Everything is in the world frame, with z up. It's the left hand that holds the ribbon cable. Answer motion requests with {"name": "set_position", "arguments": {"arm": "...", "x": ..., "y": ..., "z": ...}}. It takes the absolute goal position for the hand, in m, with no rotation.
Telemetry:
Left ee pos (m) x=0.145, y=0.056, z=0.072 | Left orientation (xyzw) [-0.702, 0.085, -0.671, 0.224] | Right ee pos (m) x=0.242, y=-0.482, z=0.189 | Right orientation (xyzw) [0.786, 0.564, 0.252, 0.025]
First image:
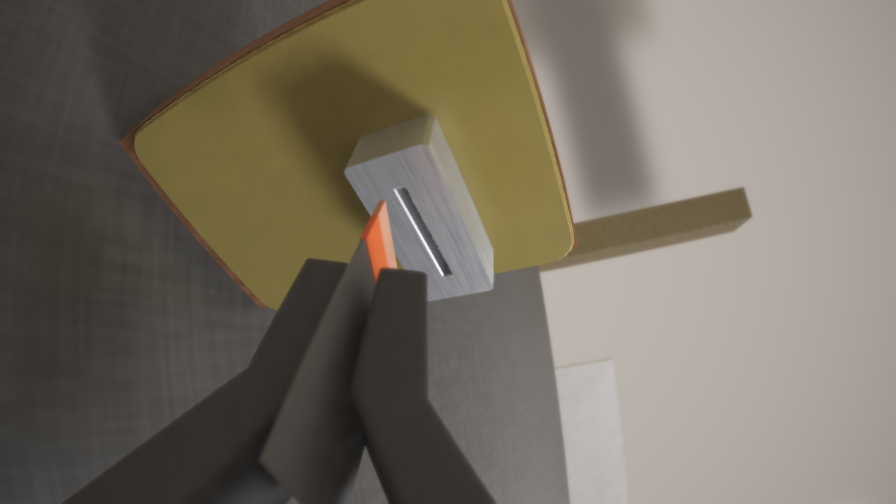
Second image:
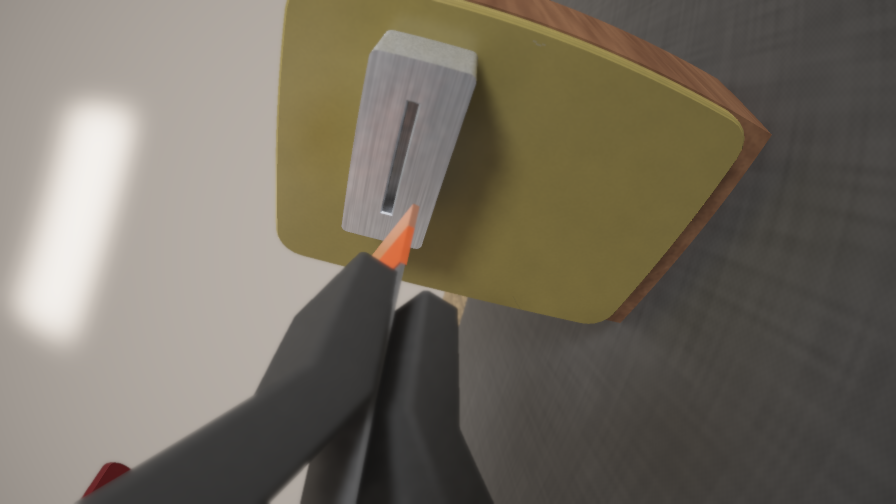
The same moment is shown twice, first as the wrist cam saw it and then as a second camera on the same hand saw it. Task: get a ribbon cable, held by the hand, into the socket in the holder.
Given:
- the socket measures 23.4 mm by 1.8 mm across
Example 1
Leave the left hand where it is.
{"name": "set_position", "arguments": {"arm": "left", "x": 0.145, "y": 0.056, "z": 0.072}}
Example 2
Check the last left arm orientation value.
[-0.702, 0.085, -0.671, 0.224]
